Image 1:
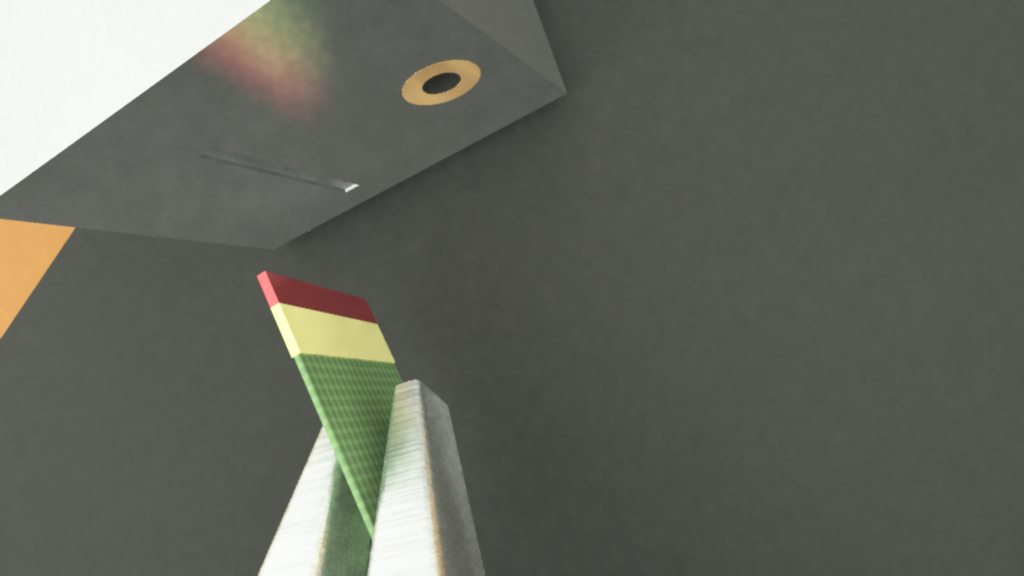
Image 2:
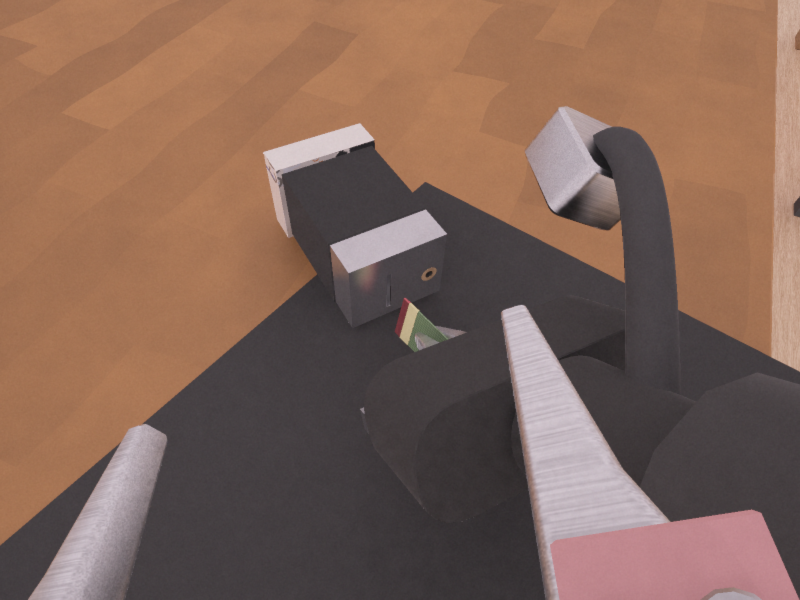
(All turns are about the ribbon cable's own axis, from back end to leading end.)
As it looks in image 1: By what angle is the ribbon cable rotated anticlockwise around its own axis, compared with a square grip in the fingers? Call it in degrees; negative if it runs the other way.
-8
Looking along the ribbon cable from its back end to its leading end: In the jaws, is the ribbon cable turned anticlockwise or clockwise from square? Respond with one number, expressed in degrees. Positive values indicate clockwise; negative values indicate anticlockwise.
8
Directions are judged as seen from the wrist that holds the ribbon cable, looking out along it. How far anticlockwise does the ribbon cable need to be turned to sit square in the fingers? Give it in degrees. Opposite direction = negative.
8
